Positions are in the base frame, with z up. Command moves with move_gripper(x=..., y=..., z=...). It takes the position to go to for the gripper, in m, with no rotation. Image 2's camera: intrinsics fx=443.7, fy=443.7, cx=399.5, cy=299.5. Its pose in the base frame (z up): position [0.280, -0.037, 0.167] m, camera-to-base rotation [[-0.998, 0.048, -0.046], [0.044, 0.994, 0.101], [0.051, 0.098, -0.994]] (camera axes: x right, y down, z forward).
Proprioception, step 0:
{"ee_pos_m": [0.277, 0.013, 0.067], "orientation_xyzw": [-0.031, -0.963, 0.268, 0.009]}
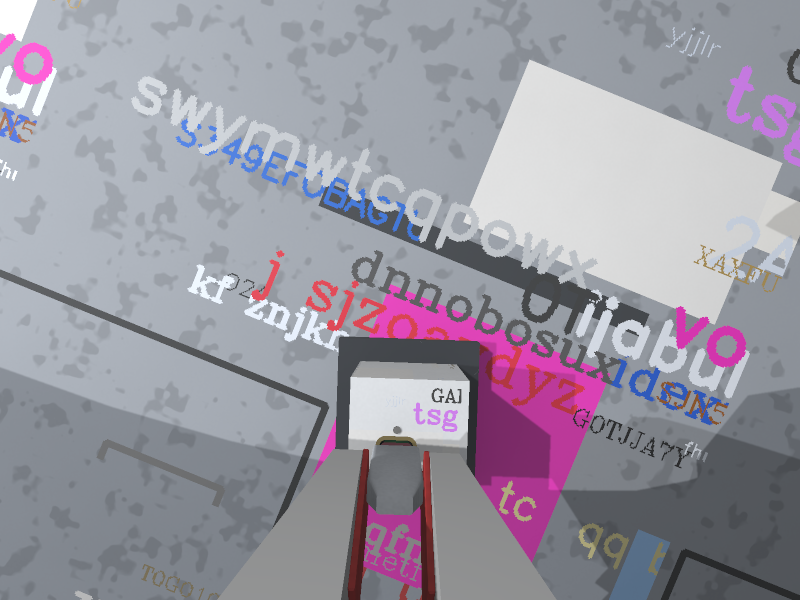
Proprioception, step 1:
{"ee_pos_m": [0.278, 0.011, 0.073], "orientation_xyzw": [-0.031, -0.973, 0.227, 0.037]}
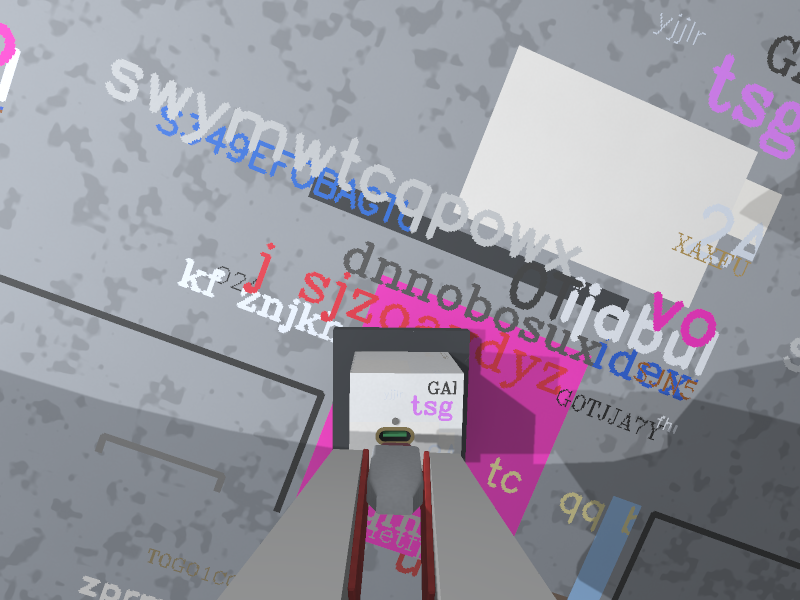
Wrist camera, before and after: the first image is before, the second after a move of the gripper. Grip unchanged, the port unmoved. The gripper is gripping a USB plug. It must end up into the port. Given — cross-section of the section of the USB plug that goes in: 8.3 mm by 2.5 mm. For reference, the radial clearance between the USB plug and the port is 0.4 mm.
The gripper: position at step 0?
[0.277, 0.013, 0.067]
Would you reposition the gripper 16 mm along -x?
move_gripper(x=0.262, y=0.011, z=0.073)
